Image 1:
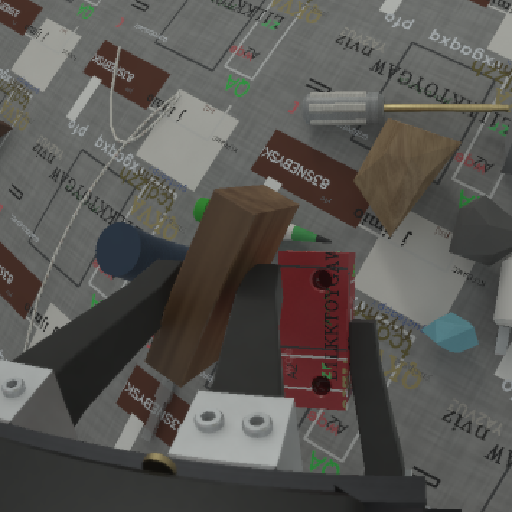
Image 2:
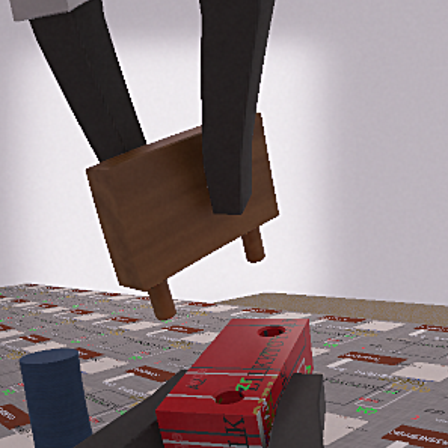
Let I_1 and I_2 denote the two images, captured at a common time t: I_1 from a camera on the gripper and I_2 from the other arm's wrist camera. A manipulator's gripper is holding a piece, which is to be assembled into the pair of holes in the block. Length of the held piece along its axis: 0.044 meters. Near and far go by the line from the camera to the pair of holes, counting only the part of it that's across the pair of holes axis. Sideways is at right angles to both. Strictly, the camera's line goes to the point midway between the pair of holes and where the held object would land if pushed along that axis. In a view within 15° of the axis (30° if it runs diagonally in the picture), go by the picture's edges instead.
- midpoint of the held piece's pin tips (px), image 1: [260, 264]
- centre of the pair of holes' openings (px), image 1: [320, 334]
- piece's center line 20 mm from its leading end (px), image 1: [234, 276]
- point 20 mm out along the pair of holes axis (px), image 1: [307, 344]
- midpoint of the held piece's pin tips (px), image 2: [214, 285]
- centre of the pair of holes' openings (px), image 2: [252, 359]
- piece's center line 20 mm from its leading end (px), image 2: [197, 221]
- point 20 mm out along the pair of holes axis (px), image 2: [242, 283]
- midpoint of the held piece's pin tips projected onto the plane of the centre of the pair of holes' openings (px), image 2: [219, 324]
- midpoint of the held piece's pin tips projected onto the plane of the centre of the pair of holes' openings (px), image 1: [271, 263]
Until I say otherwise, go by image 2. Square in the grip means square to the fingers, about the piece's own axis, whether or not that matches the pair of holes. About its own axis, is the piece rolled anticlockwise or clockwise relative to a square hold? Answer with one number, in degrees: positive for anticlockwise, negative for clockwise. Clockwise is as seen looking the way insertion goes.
-27
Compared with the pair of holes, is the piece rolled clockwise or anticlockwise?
clockwise
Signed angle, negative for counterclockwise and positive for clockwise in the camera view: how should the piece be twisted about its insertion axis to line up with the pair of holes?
-28°
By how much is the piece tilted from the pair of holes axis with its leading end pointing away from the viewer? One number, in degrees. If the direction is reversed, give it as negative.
6
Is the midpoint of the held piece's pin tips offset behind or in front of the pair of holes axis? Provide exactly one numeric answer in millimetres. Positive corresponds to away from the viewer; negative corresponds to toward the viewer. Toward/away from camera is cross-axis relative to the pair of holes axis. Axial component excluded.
28
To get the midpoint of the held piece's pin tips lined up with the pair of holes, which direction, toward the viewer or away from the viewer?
toward
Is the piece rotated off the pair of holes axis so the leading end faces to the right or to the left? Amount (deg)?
7 degrees right
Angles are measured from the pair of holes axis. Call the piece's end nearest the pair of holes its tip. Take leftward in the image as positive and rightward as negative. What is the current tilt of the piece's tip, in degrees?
-7°
